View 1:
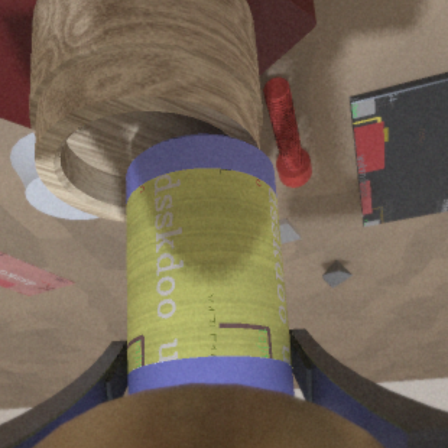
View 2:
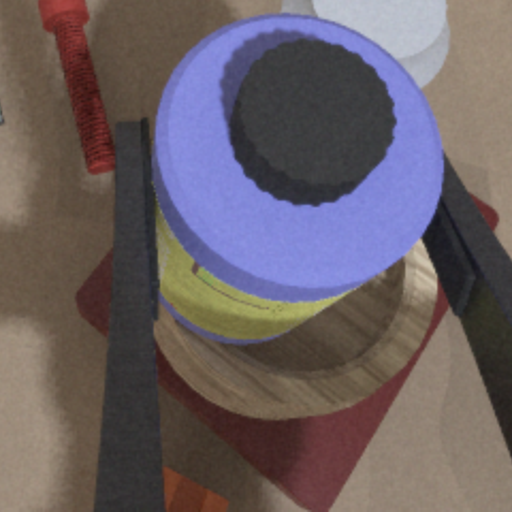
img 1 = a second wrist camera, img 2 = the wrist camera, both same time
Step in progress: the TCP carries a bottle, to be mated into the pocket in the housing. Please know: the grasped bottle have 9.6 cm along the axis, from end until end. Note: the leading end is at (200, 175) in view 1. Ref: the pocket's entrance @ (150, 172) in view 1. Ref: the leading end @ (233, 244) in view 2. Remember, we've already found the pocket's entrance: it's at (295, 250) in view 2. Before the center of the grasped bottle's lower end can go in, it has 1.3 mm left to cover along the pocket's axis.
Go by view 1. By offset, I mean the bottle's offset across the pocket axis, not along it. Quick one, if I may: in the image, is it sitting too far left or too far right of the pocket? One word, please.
right
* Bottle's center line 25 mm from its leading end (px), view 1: (203, 244)
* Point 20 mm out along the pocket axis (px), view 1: (152, 227)
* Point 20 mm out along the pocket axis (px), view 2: (311, 233)
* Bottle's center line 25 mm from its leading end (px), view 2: (247, 221)
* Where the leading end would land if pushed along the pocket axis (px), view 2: (232, 245)
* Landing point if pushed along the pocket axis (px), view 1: (200, 171)
